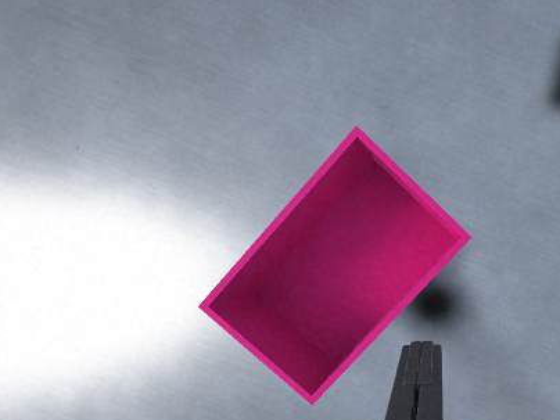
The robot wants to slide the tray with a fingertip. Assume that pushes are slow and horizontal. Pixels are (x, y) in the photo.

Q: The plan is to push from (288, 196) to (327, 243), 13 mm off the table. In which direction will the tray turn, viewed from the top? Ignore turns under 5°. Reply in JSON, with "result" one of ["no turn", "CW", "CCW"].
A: {"result": "no turn"}
